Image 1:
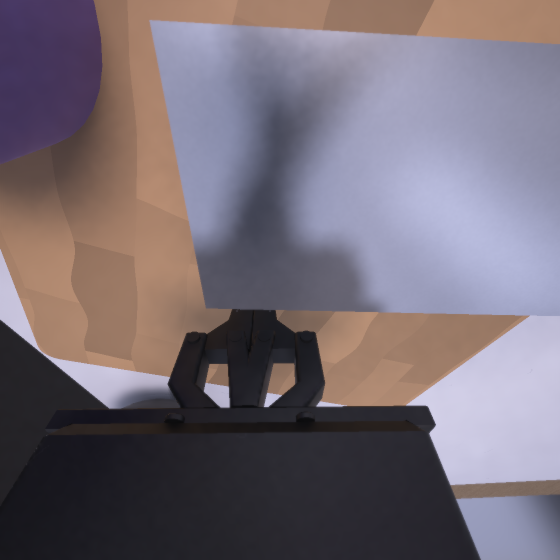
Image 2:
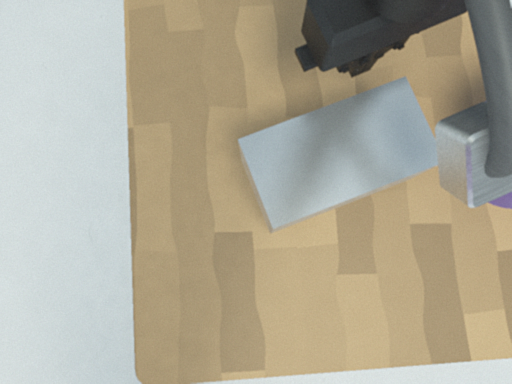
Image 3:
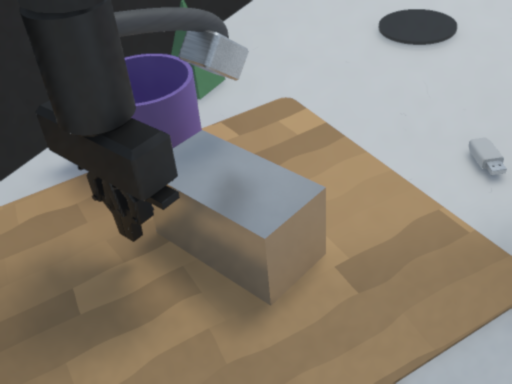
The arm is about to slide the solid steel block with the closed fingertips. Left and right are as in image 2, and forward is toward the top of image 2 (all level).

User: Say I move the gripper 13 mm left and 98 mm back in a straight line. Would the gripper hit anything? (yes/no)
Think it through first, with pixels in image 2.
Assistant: Path of the gripper's tip: [358, 68] to [344, 202]
Height above the table: 26 mm to 26 mm
After 22 mm, a finger hits the solid steel block at [339, 104].
Answer: yes
